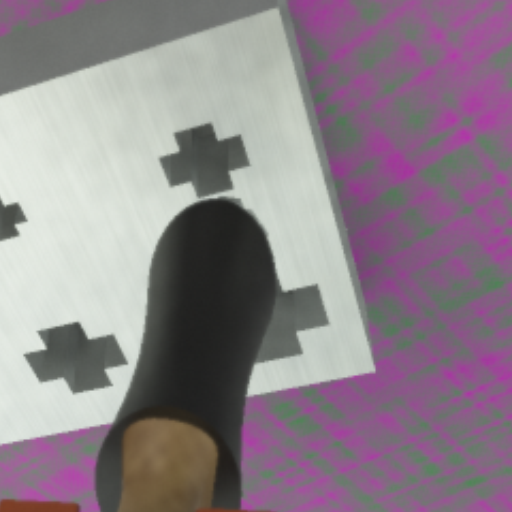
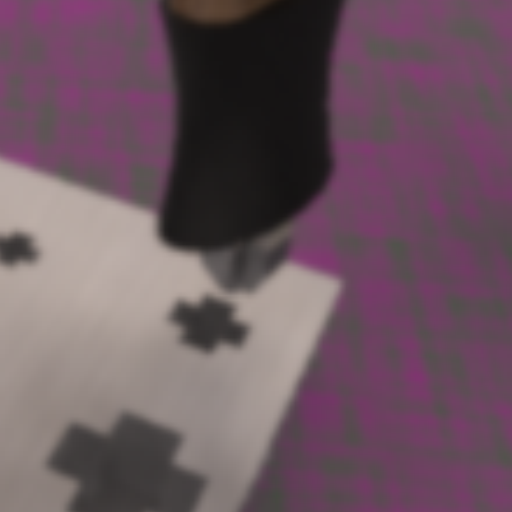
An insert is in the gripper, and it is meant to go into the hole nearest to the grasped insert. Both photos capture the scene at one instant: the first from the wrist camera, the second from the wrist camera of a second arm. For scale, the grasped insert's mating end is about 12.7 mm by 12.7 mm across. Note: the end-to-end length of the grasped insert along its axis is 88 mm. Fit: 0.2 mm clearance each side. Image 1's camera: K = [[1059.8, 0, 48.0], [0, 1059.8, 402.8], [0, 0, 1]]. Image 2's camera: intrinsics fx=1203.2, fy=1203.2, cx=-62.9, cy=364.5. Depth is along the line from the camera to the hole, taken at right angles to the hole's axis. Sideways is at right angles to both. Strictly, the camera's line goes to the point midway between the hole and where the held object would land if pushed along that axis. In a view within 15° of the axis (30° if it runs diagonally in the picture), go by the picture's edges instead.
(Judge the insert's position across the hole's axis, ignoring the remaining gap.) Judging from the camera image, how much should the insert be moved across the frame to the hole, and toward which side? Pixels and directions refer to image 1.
3.4 mm toward the left

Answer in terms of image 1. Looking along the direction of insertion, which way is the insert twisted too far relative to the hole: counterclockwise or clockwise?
clockwise

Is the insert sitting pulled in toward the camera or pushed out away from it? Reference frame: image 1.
Pushed out away from the camera, 0.8 mm.

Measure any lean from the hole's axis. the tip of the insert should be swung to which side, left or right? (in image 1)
left

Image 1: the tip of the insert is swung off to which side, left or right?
right

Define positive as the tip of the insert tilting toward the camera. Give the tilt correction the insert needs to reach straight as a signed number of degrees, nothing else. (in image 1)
-2

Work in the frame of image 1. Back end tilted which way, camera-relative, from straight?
Away from the camera.

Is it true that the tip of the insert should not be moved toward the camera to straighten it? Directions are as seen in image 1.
Yes
